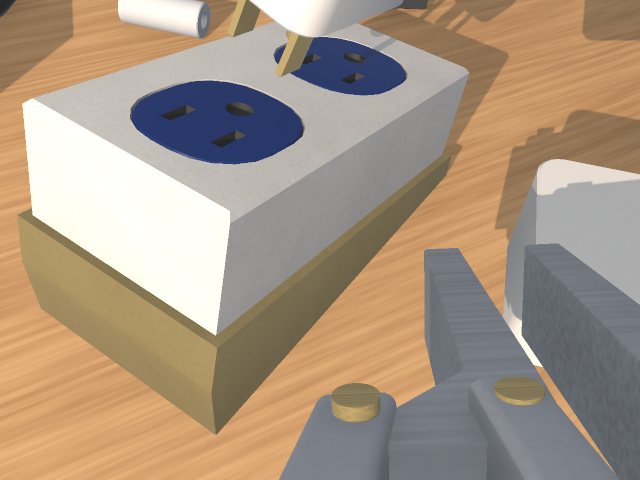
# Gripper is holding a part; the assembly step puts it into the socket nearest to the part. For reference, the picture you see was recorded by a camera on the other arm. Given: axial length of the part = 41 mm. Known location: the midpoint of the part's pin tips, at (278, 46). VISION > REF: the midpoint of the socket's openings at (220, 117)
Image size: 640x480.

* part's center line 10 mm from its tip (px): (296, 3)
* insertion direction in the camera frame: [-0.19, 0.78, 0.59]
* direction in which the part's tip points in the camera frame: [-0.39, 0.63, 0.68]
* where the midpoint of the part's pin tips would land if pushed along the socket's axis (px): (270, 101)
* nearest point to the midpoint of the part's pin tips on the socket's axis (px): (226, 58)
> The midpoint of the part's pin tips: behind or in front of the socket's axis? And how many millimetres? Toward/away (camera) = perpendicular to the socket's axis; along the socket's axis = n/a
behind, 10 mm
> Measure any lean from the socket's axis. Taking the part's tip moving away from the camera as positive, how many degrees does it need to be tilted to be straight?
-10°
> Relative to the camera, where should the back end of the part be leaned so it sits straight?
Away from the camera
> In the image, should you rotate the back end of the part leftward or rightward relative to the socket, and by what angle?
Leftward, 12°
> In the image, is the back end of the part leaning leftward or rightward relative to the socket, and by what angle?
Rightward, 12°
